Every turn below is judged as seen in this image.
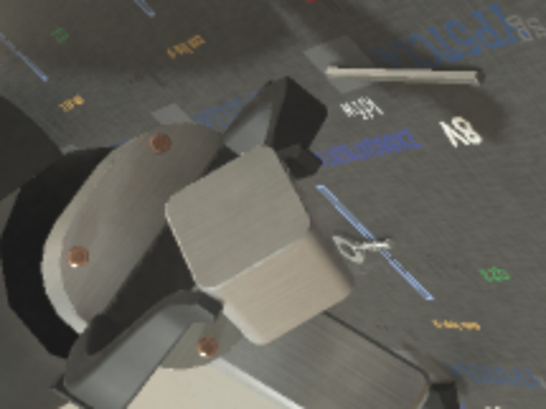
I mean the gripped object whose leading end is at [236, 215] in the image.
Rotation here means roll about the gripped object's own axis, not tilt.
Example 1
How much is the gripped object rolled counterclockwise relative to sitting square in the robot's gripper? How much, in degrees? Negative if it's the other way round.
-31
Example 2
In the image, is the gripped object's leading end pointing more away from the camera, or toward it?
toward
